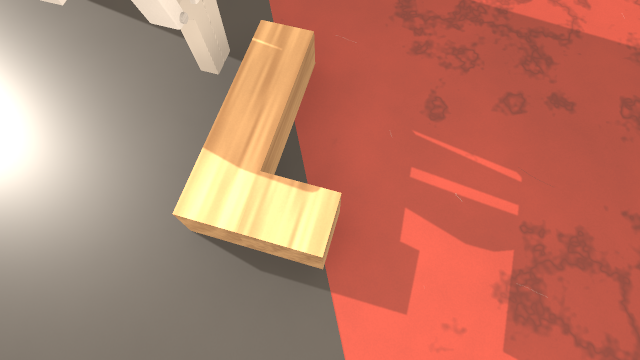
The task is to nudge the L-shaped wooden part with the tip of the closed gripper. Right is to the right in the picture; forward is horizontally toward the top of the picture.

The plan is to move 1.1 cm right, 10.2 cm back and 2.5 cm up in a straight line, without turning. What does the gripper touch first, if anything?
The L-shaped wooden part
